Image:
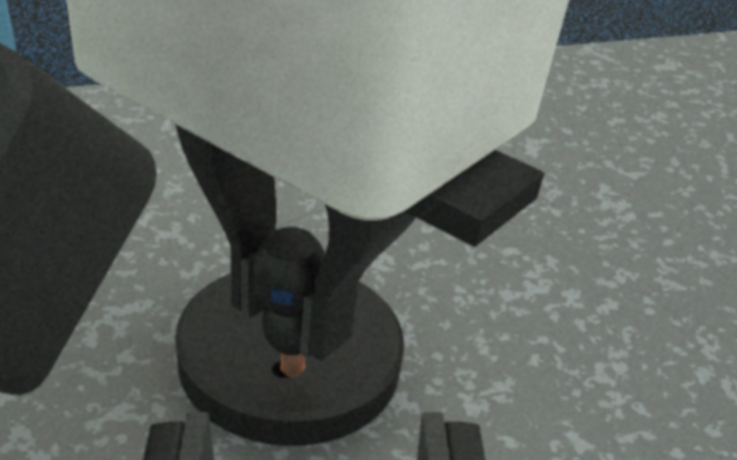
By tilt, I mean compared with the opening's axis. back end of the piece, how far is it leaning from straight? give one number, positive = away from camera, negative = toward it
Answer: -4°

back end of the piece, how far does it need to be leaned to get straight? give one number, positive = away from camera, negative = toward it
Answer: +4°

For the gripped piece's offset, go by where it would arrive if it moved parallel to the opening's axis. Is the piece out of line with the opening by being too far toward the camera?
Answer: Yes

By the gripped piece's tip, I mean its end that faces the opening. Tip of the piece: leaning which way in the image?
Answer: Right

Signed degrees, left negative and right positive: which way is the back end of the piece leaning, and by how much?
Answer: -3°

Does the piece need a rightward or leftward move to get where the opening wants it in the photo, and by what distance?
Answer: Leftward, 2.2 mm
